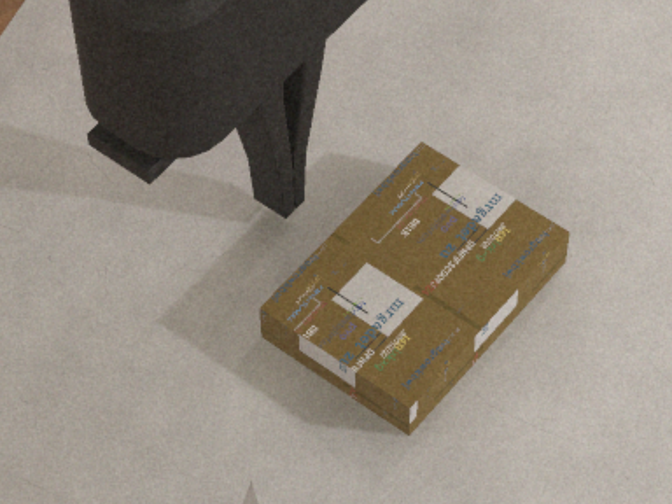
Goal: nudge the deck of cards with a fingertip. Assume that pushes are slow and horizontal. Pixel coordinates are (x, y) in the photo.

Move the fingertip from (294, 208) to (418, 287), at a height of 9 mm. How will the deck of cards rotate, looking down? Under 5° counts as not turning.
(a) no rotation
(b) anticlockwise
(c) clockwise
a
